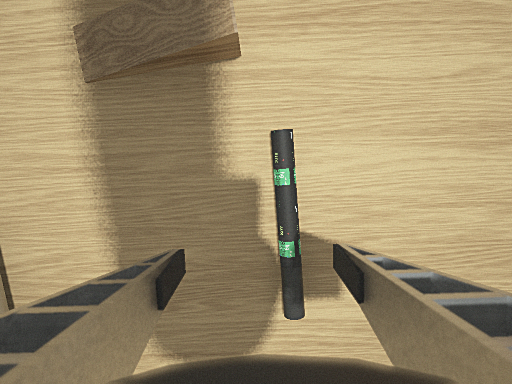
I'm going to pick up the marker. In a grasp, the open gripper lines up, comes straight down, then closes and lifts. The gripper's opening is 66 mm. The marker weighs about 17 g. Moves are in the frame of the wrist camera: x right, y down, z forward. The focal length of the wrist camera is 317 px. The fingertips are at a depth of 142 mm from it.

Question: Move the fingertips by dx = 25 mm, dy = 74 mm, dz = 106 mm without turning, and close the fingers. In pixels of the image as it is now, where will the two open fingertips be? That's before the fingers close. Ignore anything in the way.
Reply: (247, 325) and (331, 322)

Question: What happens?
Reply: The fingers miss it, and close on air.

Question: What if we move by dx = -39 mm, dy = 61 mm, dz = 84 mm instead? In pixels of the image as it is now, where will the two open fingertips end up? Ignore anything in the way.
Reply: (156, 321) and (248, 317)

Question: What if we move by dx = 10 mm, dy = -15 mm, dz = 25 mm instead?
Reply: (214, 222) and (339, 217)
